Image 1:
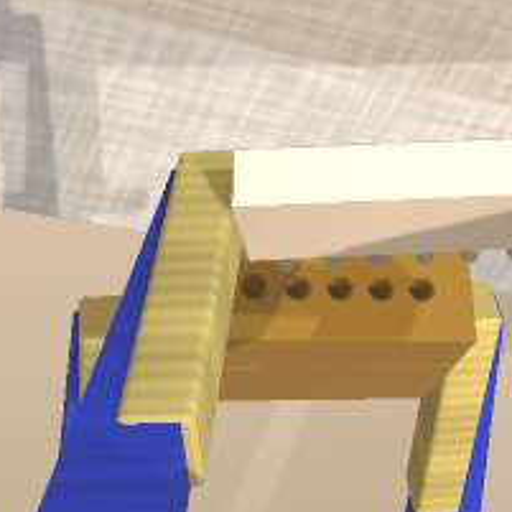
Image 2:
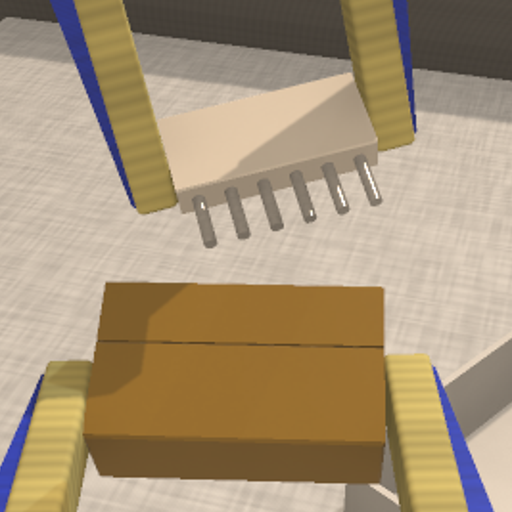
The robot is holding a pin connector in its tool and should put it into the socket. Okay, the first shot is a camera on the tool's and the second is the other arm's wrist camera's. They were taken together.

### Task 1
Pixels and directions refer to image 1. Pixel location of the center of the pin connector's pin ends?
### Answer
[402, 257]
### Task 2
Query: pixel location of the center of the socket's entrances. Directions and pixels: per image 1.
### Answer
[319, 287]
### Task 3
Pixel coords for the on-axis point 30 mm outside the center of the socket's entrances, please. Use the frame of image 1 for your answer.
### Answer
[382, 178]
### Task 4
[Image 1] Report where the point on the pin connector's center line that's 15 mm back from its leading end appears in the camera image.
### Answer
[398, 204]
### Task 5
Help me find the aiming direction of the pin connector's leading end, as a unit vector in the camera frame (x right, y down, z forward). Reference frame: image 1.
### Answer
[-0.03, 0.45, 0.89]
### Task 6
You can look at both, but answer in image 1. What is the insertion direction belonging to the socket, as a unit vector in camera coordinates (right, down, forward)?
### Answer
[-0.32, 0.46, 0.83]
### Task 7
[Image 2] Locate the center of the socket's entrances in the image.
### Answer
[246, 307]
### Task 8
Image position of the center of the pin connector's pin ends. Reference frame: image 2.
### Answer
[294, 223]
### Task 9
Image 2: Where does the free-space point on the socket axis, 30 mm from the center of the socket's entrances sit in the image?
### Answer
[258, 147]
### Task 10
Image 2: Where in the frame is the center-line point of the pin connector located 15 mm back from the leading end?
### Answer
[269, 147]
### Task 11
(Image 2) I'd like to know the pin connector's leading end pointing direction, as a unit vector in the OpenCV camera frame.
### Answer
[0.25, 0.82, -0.52]
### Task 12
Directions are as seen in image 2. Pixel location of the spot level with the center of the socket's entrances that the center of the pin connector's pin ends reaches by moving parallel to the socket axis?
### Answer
[290, 301]
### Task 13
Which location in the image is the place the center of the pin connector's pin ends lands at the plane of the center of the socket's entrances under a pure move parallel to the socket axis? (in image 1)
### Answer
[371, 302]
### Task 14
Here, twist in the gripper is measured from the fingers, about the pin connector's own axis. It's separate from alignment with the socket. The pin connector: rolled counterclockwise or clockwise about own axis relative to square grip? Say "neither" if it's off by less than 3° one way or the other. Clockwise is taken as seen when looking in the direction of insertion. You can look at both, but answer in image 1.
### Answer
neither
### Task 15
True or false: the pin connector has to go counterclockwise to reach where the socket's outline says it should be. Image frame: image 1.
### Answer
True.
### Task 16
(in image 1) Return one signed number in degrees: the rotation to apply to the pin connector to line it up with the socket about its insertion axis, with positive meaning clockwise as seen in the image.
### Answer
-2.8
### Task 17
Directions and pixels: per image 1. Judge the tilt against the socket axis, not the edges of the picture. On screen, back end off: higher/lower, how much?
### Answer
Lower, 2.7°
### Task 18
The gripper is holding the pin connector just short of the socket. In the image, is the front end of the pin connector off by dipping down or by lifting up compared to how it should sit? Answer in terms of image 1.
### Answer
up
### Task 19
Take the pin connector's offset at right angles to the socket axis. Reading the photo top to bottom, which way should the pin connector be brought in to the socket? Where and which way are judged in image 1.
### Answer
Toward the top
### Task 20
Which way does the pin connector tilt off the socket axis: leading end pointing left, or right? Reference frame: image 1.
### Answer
Right
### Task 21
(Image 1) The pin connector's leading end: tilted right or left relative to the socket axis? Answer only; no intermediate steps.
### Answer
Right
